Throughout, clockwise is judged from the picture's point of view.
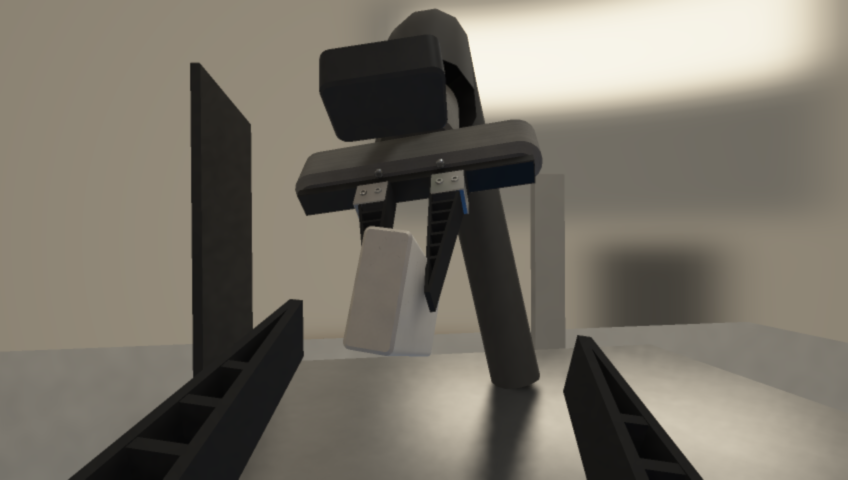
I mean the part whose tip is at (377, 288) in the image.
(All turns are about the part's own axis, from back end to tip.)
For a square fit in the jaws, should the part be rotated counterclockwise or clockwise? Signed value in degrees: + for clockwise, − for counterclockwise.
-14
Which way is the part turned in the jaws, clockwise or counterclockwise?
clockwise
